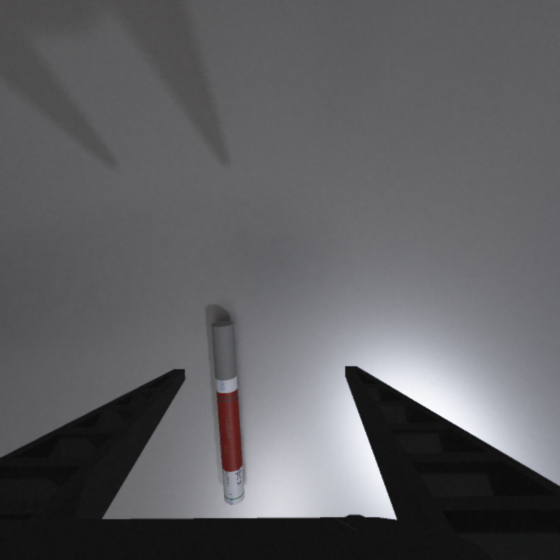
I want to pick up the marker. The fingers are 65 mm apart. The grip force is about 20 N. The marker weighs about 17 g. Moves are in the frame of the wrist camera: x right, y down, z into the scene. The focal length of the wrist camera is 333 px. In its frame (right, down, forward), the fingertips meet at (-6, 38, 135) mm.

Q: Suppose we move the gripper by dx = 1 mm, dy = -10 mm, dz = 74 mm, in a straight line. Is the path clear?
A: Yes

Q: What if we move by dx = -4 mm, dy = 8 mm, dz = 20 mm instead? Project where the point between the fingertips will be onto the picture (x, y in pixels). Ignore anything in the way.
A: (258, 378)

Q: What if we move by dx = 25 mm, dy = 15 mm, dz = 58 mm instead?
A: (313, 370)

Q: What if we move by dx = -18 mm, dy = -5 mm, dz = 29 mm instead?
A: (231, 345)

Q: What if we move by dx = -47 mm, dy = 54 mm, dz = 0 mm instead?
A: (149, 506)

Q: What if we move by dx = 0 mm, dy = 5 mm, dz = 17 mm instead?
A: (266, 374)

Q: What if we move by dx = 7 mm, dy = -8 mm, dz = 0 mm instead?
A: (281, 354)

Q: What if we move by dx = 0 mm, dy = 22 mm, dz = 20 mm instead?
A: (266, 408)

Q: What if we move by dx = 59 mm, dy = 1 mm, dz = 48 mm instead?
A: (376, 350)
